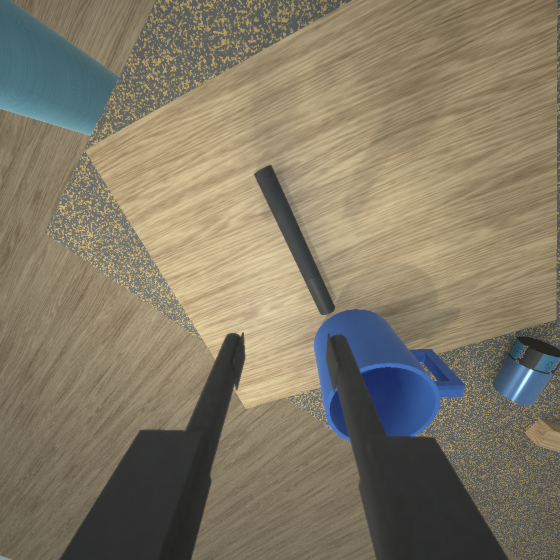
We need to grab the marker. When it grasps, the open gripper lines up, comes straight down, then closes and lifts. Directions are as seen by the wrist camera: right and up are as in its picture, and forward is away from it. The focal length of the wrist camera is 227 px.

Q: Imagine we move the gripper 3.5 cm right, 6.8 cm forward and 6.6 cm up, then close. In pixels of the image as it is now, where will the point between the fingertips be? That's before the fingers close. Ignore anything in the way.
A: (322, 248)

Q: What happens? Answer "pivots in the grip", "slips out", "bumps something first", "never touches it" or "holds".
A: bumps something first

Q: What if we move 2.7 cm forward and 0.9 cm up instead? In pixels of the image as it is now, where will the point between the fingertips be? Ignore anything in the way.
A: (284, 321)

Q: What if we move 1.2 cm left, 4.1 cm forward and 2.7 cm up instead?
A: (268, 295)

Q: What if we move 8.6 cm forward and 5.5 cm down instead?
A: (283, 376)

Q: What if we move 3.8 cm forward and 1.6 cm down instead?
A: (284, 351)
